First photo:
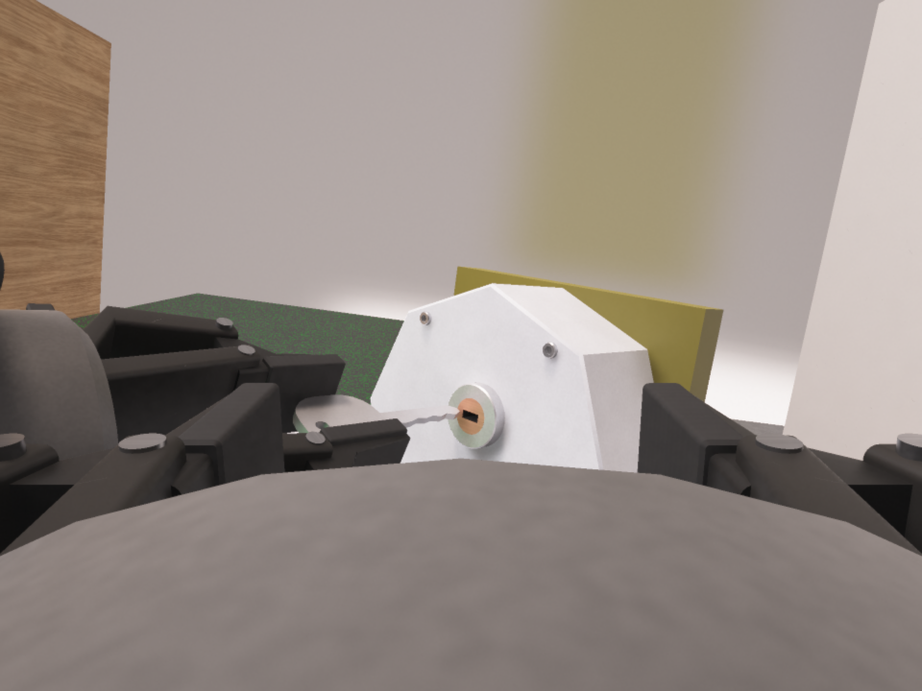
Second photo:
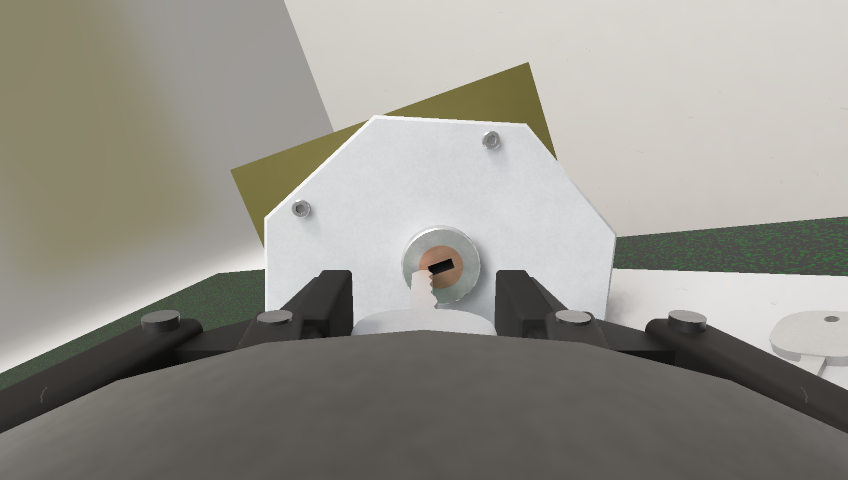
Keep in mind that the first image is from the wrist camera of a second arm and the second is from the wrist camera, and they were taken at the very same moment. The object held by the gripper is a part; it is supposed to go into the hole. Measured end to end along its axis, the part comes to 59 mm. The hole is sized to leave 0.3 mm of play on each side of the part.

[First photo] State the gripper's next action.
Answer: Tilt the part's back end 3° to the near side, pivoting on its tip. Twist it 19° counterclockwise, as seen from its back end. Shift the part 2 mm toward the bottom of the picture and 5 mm to the near side. Then push it straight in.
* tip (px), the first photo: [457, 412]
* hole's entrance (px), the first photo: [470, 416]
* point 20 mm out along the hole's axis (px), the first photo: [427, 423]
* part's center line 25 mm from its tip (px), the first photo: [399, 419]
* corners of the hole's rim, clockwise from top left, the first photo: [463, 409], [478, 414], [477, 423], [462, 417]
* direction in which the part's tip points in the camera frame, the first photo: [0.71, -0.02, 0.71]
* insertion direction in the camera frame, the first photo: [0.67, -0.03, 0.74]
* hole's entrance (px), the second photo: [441, 267]
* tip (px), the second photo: [424, 274]
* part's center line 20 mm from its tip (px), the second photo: [424, 298]
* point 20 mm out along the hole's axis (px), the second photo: [448, 288]
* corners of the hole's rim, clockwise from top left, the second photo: [427, 266], [451, 258], [454, 267], [431, 276]
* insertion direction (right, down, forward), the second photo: [-0.05, -0.20, 0.98]
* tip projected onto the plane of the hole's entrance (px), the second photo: [423, 273]
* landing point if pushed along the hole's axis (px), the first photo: [459, 411]
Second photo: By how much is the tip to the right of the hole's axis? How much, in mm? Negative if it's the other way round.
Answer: -5
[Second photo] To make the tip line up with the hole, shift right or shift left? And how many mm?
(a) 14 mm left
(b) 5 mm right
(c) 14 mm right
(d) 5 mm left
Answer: b
